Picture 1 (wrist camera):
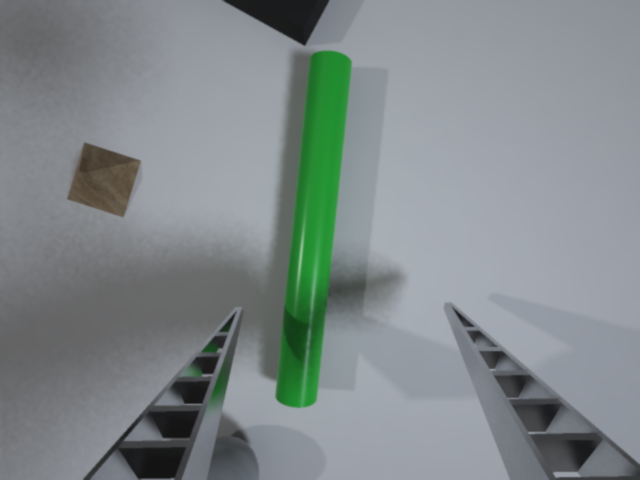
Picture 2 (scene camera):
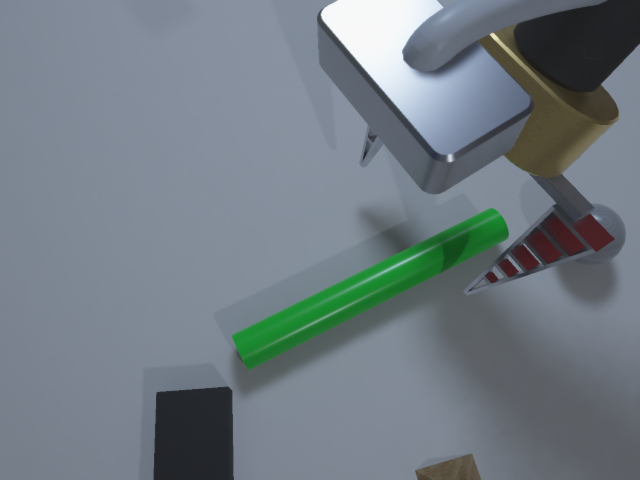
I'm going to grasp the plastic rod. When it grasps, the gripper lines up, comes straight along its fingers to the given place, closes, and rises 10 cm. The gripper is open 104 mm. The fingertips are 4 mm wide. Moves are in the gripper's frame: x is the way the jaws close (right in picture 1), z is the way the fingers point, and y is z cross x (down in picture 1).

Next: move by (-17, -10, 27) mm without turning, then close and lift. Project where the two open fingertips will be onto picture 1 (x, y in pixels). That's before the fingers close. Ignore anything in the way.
(219, 263) and (401, 259)

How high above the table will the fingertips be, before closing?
9 mm

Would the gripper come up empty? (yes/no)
no
